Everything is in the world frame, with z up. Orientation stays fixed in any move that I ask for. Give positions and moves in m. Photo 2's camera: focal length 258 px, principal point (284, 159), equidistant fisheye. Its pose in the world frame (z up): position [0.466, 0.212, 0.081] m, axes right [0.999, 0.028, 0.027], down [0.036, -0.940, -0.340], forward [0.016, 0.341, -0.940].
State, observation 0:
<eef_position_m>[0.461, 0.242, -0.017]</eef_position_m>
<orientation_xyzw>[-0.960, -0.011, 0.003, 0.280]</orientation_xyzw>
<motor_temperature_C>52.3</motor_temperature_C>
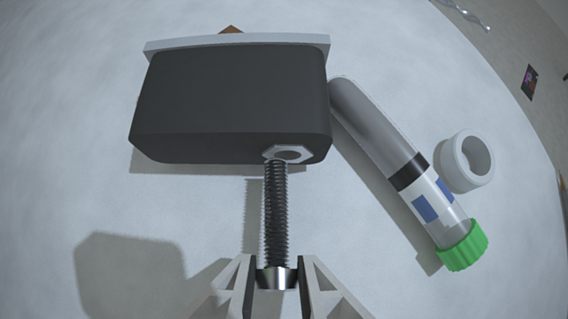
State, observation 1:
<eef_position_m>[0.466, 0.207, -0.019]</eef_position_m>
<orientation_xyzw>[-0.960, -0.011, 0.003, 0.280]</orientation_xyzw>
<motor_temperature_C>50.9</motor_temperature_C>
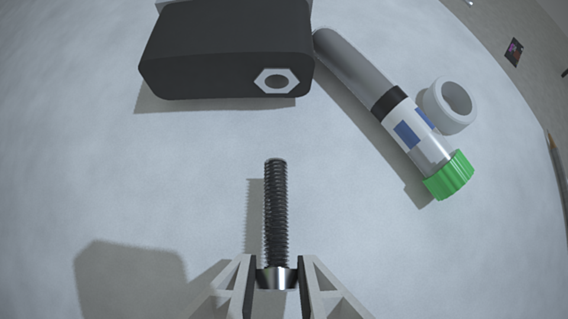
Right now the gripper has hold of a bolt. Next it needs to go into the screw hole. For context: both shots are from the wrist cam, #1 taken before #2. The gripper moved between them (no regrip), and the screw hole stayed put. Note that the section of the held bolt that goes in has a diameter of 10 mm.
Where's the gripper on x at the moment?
0.466
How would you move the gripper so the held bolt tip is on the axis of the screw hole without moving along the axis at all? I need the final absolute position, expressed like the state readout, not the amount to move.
[0.466, 0.207, -0.015]
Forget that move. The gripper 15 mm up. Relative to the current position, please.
[0.000, 0.000, 0.015]
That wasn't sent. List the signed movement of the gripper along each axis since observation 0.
[0.005, -0.035, -0.002]
